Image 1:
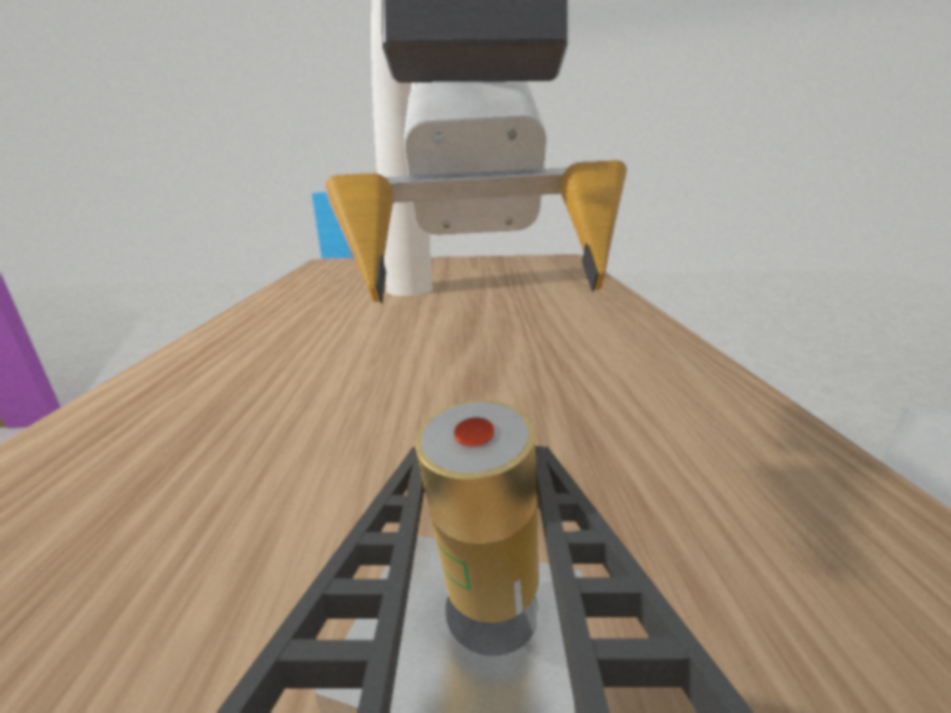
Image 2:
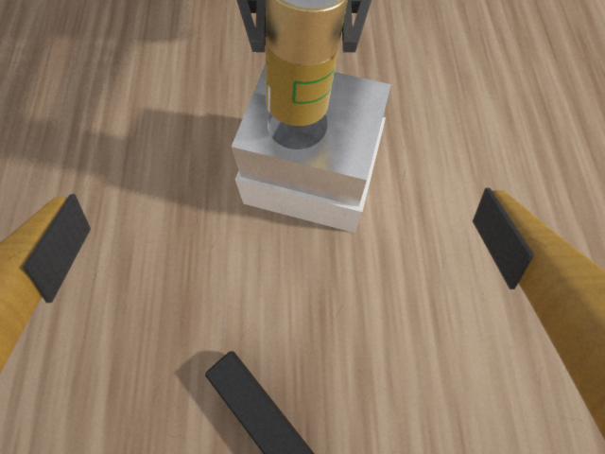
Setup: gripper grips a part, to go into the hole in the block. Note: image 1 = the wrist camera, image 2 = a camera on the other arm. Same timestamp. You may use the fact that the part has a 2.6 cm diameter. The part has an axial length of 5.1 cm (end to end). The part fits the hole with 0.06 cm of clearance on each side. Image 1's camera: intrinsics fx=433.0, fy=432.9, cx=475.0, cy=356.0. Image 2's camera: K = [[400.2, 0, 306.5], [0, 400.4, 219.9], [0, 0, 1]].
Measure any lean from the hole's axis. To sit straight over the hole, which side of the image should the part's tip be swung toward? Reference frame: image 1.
Left

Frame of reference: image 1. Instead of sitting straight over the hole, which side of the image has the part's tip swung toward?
Right

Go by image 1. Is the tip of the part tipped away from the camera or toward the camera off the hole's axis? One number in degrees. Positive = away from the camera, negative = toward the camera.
7

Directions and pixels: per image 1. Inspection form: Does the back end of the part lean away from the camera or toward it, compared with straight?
The back end leans 7° toward the camera.
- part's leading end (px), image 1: [492, 574]
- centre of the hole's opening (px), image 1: [492, 607]
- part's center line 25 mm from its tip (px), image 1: [484, 512]
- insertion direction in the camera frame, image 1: [0.01, 0.92, 0.39]
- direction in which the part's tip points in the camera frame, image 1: [0.10, 0.87, 0.49]
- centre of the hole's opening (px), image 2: [297, 123]
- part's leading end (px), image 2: [297, 102]
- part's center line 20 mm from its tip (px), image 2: [300, 63]
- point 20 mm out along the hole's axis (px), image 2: [296, 93]
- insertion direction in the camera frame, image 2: [-0.01, 0.38, 0.93]
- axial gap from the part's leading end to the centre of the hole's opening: 13.8 mm
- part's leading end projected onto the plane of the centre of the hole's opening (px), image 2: [297, 122]
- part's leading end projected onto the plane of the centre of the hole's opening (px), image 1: [492, 609]
